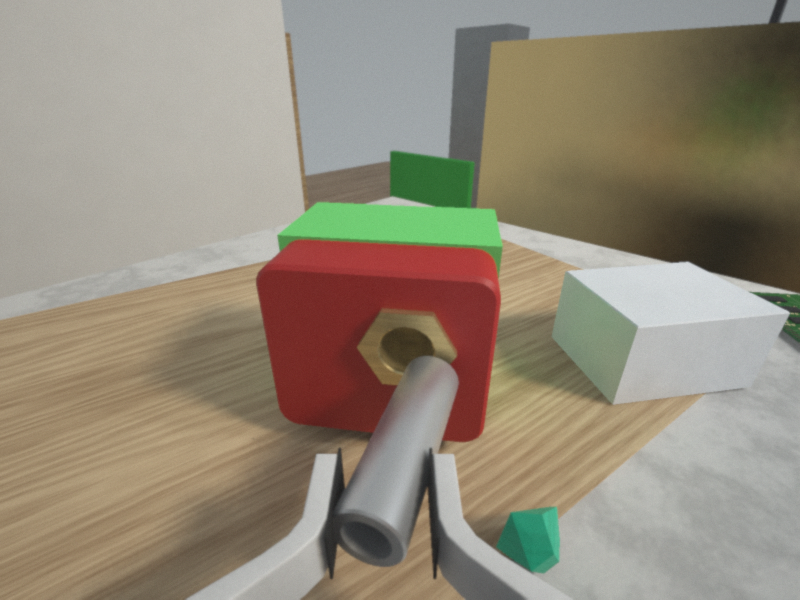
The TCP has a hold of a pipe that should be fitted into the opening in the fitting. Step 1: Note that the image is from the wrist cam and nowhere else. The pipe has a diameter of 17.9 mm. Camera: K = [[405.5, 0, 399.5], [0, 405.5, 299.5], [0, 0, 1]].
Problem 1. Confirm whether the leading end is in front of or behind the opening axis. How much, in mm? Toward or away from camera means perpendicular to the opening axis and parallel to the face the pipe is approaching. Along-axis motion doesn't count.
7.7 mm behind
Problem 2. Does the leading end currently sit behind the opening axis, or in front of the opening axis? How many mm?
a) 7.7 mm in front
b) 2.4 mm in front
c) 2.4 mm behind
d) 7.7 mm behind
d
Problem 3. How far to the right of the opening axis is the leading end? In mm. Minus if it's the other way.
9.7
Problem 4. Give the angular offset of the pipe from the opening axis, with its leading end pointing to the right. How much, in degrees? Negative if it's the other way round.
10
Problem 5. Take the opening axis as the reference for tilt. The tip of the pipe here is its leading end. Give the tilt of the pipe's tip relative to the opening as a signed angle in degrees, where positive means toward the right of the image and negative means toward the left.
+10°
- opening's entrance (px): (406, 352)
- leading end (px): (431, 378)
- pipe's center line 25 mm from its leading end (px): (409, 432)
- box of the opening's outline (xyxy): [379, 328, 433, 374]
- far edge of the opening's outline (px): (402, 373)
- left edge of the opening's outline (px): (379, 347)
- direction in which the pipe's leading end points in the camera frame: [0.31, -0.44, 0.84]
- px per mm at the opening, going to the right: 3.1
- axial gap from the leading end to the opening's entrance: 1.7 mm
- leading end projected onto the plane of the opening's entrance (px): (431, 375)
